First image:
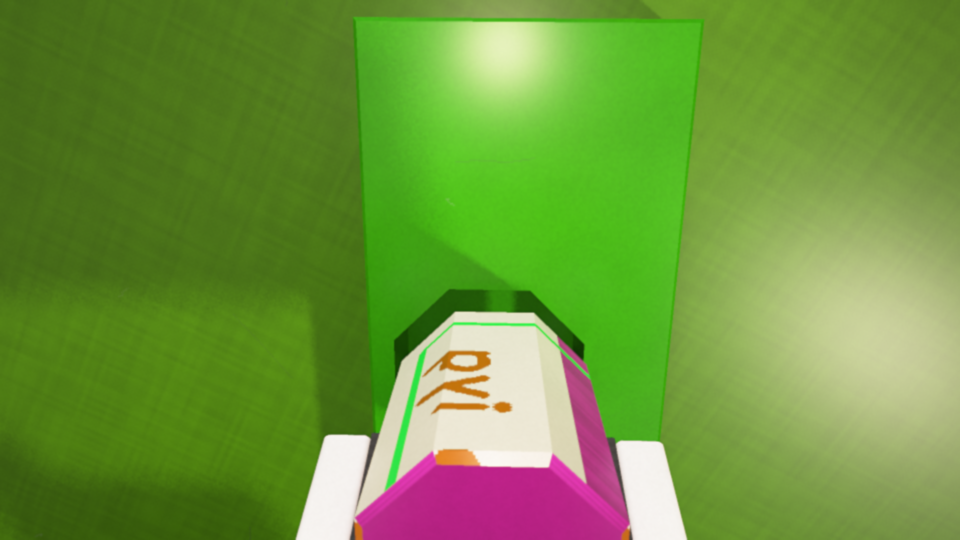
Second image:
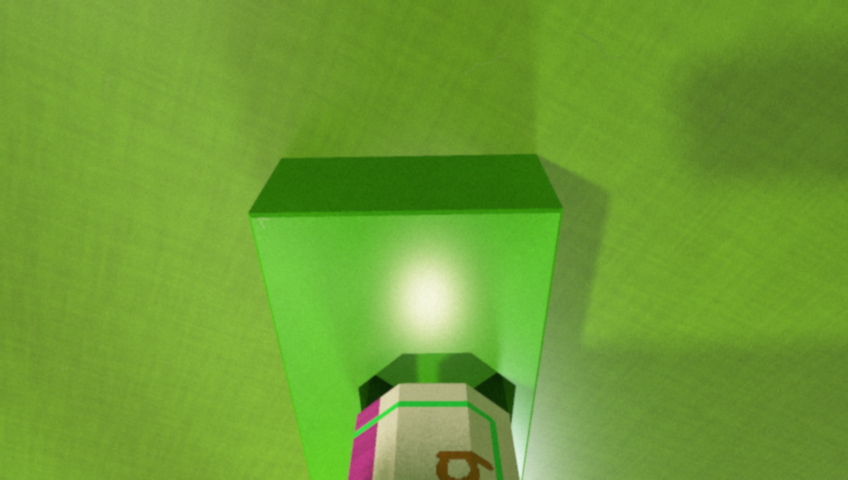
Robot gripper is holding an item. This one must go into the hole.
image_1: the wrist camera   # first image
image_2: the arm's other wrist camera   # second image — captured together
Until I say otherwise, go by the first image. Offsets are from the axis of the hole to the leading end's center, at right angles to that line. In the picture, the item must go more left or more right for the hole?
More left
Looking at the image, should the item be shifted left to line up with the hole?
Yes
